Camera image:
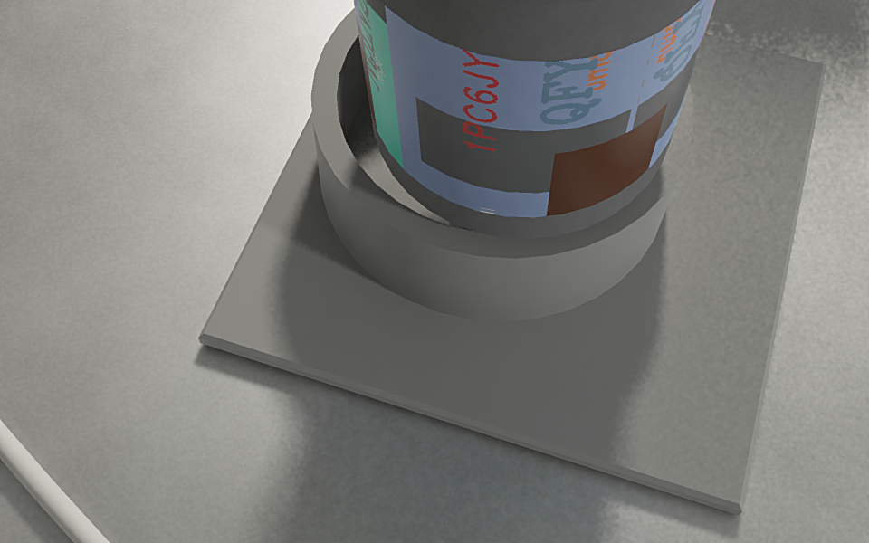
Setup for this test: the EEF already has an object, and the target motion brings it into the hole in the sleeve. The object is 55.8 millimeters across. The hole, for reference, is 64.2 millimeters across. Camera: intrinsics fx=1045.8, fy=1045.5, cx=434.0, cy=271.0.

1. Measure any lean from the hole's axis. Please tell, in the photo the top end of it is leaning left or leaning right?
left

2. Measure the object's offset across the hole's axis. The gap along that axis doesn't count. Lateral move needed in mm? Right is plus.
-4.0 mm

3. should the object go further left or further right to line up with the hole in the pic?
further left

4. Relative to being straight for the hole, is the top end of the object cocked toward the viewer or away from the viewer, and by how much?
Toward the viewer, 4.9°

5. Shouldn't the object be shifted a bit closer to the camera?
No

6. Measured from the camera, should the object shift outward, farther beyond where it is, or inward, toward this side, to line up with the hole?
Outward
